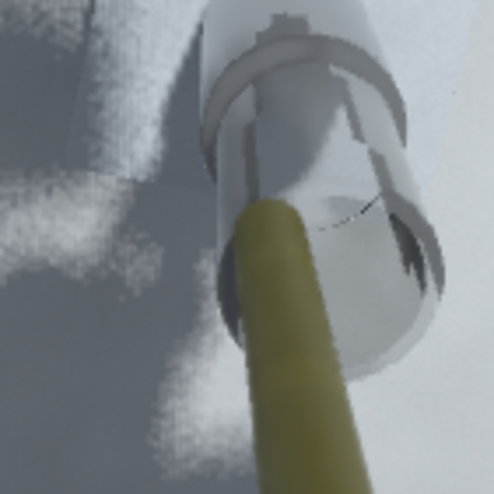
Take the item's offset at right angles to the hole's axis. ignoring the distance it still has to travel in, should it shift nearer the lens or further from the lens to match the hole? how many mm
further from the lens, 6 mm
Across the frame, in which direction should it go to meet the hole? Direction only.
right
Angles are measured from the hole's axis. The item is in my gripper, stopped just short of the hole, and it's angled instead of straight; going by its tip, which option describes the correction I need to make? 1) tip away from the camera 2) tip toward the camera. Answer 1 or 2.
2
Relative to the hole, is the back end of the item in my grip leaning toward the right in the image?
Yes
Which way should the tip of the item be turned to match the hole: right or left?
Right
